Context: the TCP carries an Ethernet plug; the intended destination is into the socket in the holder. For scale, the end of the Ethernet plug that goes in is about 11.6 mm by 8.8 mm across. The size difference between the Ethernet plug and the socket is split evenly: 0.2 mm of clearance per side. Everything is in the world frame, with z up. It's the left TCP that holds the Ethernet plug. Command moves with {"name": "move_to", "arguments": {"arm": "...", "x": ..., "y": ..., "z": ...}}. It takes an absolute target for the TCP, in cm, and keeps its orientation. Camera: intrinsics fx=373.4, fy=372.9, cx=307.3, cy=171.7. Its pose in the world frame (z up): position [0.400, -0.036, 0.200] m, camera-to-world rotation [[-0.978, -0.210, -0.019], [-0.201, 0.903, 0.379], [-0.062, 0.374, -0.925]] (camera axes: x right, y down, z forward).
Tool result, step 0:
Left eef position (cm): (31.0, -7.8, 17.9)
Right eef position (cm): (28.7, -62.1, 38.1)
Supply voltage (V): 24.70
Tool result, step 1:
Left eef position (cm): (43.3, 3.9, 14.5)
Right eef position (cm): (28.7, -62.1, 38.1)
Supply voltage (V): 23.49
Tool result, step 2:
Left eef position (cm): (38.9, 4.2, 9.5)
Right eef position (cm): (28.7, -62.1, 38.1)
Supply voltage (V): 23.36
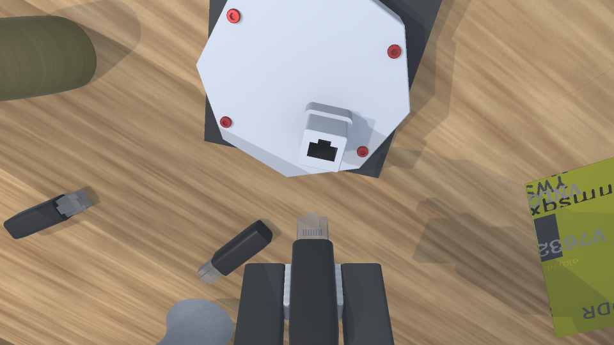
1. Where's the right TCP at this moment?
(28.7, -62.1, 38.1)
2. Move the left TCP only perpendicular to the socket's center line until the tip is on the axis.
{"name": "move_to", "arguments": {"arm": "left", "x": 39.1, "y": 2.5, "z": 9.8}}
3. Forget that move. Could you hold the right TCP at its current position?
{"name": "move_to", "arguments": {"arm": "right", "x": 28.7, "y": -62.1, "z": 38.1}}
